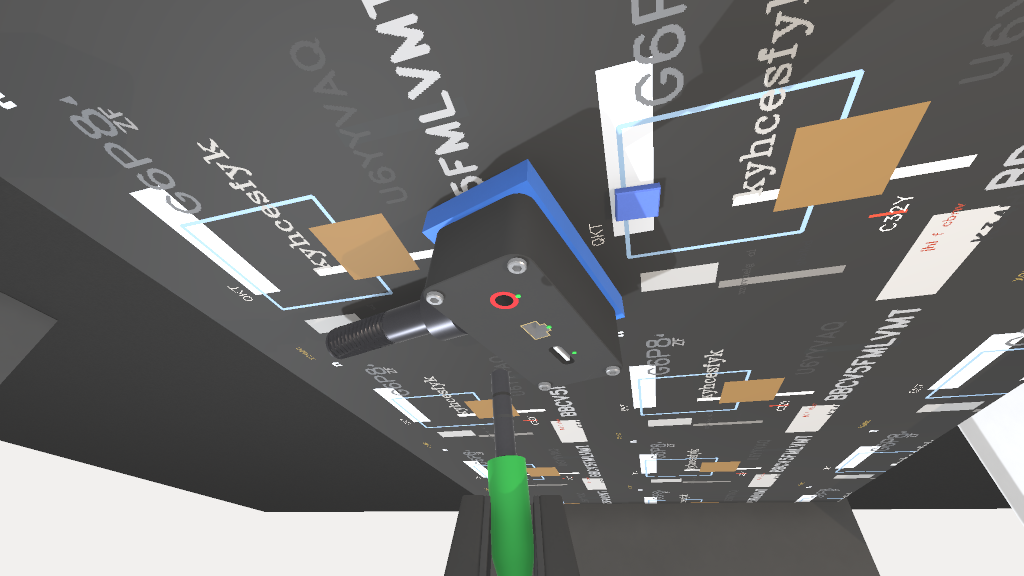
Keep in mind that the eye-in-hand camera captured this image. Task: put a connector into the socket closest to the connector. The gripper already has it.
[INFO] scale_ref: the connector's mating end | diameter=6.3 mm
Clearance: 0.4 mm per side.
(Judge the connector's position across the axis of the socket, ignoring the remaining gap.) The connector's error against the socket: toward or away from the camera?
Away
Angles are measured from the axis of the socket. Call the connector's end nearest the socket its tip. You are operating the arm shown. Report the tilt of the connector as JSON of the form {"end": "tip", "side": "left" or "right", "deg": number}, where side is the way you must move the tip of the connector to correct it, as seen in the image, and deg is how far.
{"end": "tip", "side": "right", "deg": 8}
